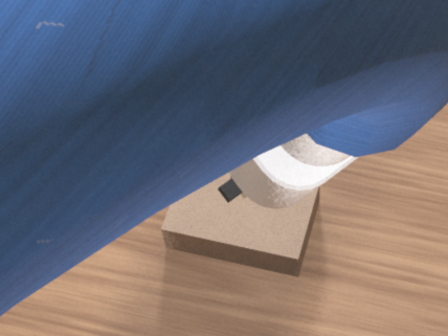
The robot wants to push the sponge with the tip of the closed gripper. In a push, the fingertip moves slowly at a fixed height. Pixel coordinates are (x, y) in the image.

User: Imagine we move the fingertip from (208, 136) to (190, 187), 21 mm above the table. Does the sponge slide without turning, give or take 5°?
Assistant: No
